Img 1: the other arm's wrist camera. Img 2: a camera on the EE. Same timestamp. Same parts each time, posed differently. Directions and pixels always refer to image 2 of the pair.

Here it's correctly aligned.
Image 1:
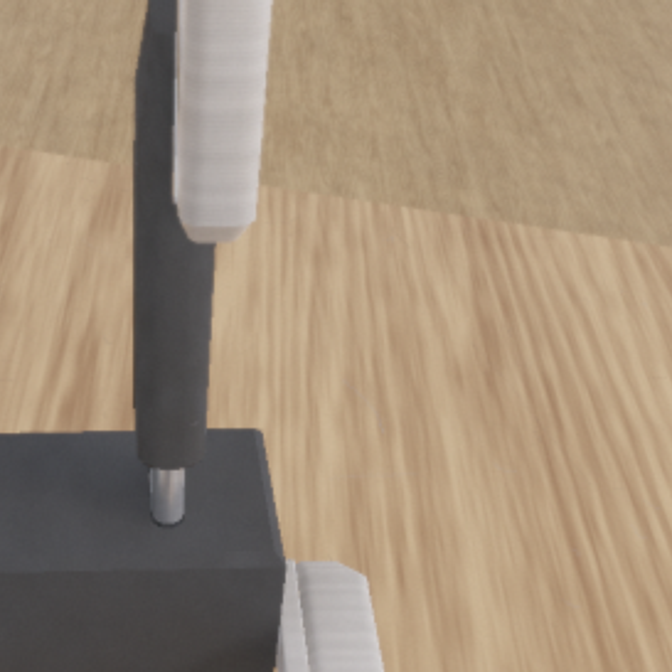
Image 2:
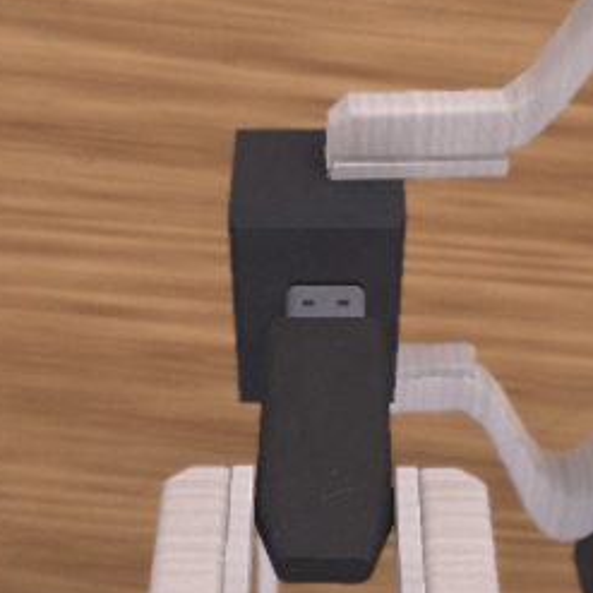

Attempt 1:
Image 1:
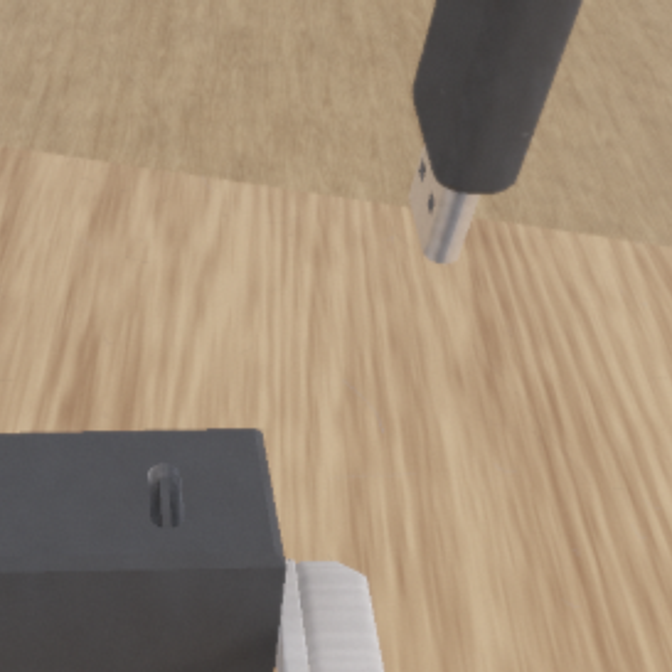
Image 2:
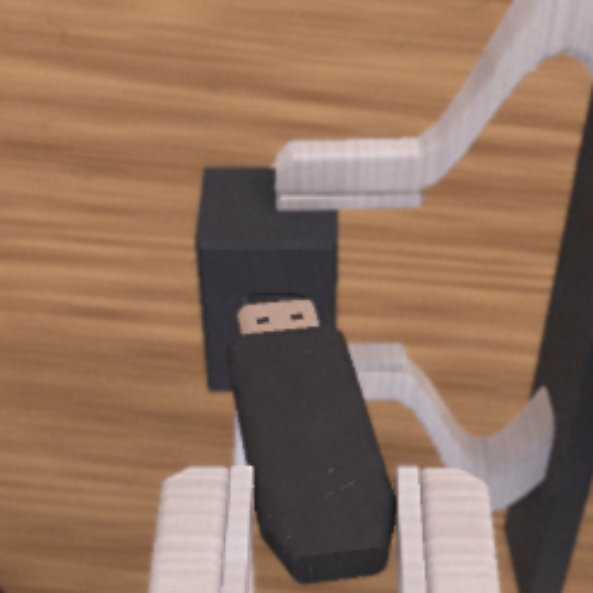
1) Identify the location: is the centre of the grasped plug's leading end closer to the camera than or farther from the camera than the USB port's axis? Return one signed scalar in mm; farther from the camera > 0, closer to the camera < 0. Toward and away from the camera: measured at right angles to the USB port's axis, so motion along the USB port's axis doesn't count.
-18
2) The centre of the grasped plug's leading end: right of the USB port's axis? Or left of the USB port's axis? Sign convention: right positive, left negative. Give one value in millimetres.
0
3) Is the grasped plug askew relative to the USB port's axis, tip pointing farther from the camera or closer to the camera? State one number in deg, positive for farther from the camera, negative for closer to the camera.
4
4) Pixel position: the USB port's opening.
[275, 301]
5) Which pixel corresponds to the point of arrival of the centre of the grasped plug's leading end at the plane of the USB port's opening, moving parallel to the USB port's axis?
[282, 184]

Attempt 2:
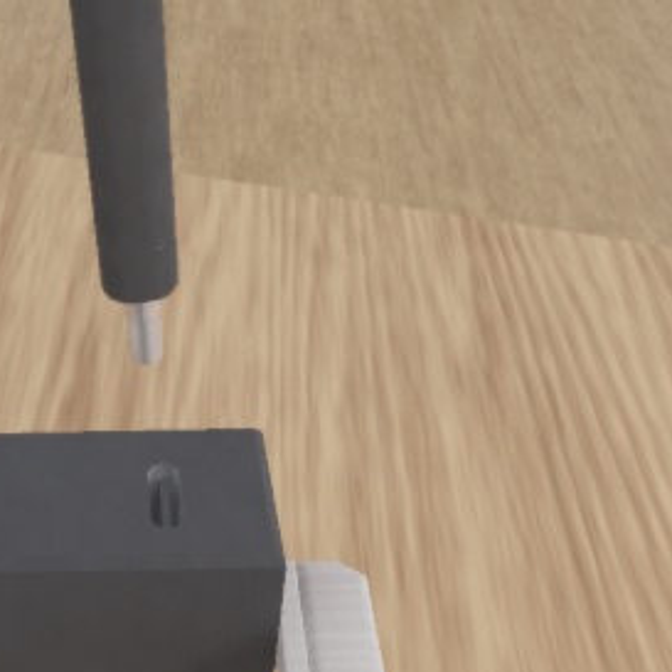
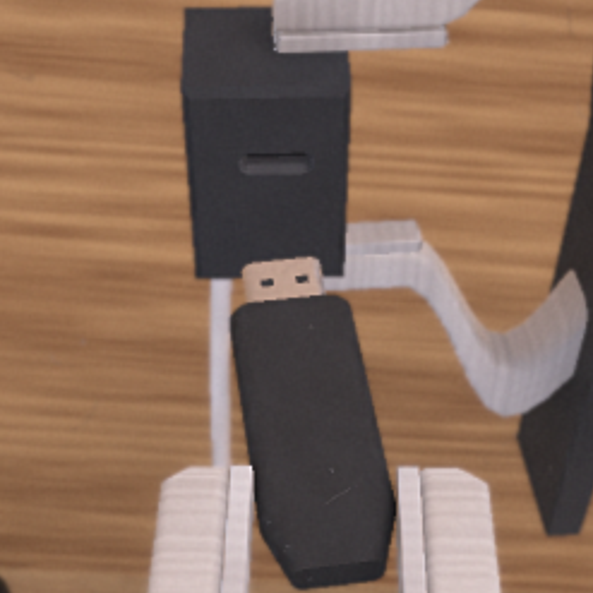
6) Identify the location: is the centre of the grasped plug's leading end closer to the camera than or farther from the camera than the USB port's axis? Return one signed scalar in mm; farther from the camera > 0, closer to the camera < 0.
2
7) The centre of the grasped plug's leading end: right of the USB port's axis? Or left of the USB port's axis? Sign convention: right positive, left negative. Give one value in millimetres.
0
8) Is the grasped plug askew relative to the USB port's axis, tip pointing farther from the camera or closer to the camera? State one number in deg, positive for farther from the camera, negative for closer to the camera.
-5
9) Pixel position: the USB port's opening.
[276, 163]
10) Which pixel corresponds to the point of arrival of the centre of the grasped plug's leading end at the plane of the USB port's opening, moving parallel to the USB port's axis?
[277, 178]

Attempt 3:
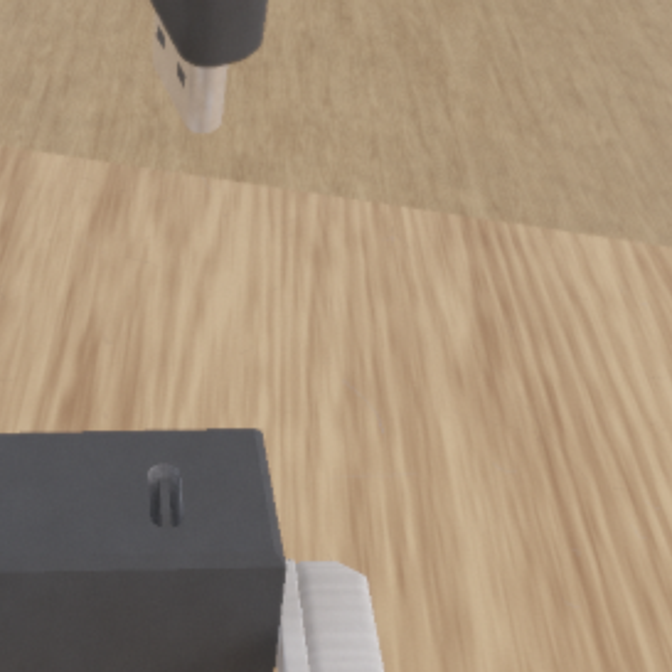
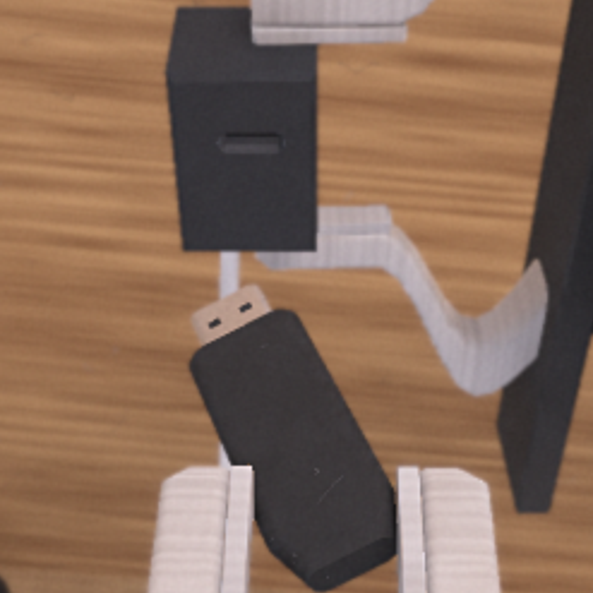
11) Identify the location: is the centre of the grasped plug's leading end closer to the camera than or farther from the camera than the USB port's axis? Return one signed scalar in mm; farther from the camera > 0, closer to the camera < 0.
-1
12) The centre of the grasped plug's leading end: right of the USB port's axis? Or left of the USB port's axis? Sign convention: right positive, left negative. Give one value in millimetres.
-1
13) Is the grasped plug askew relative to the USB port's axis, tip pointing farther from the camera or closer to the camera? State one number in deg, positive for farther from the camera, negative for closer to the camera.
3
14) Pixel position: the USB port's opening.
[251, 143]
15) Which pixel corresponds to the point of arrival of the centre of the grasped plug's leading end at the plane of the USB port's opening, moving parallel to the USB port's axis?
[240, 138]

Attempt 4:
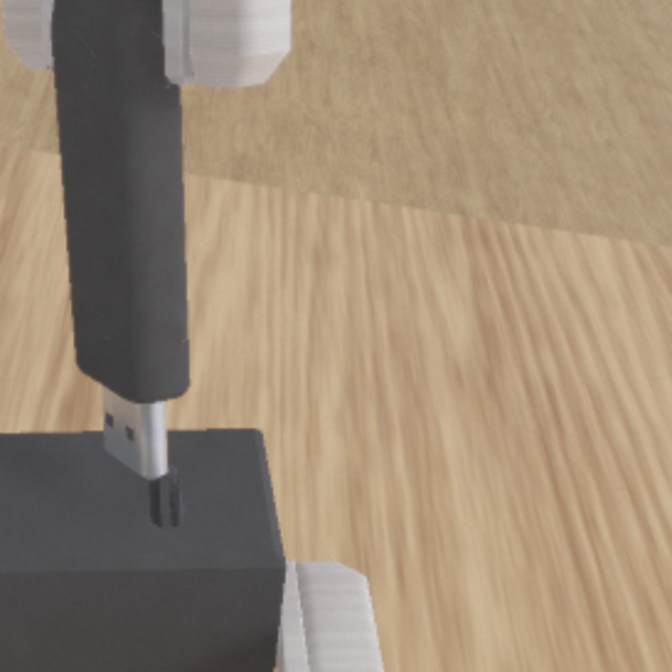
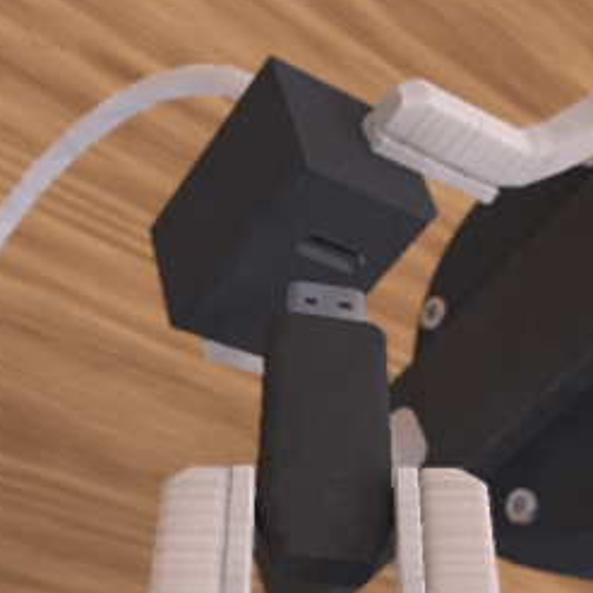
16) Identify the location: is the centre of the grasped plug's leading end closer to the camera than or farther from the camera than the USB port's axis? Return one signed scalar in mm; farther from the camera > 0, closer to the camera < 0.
2
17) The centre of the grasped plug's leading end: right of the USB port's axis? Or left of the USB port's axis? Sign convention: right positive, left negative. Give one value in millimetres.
-2
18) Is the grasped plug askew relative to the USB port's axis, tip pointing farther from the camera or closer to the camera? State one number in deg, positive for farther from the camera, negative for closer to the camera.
9
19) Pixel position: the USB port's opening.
[331, 254]
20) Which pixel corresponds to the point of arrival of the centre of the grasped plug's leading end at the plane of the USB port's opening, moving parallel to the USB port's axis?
[318, 270]

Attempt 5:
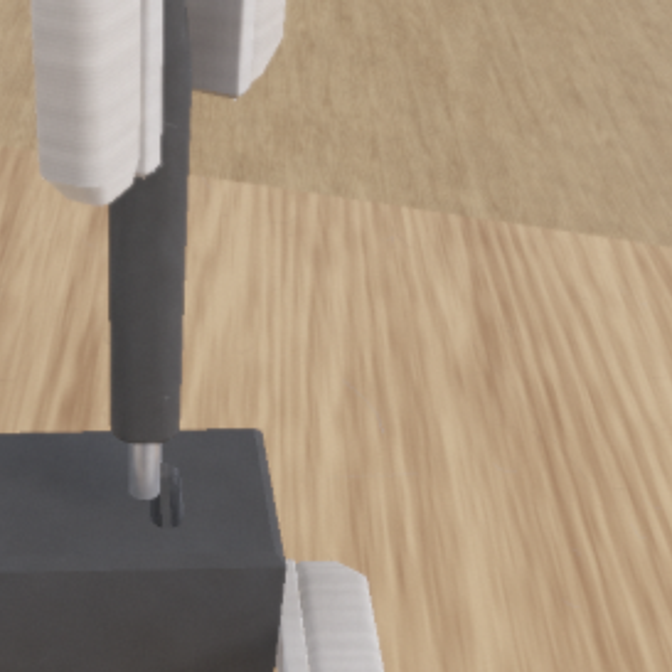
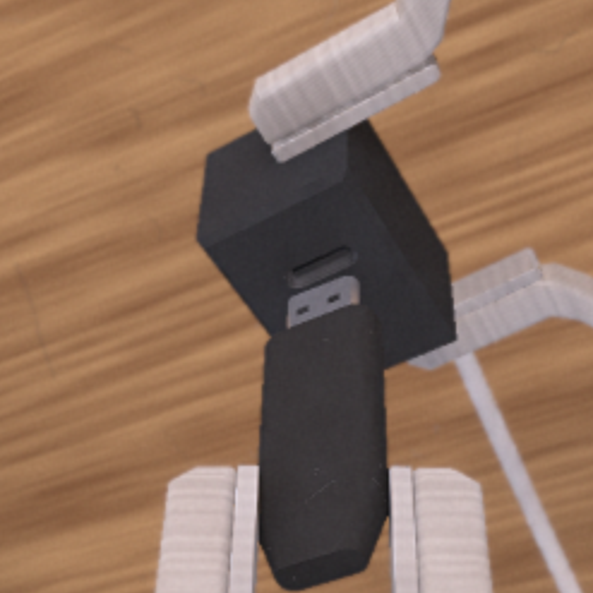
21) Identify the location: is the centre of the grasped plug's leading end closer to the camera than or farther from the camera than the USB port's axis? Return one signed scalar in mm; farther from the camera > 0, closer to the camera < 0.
2
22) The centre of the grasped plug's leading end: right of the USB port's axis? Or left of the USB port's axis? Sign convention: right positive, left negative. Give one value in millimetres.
0
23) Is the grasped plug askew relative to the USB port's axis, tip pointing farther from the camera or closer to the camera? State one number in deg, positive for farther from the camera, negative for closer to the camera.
0
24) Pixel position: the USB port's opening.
[320, 267]
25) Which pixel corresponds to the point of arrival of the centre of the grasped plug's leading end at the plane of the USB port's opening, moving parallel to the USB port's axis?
[323, 281]
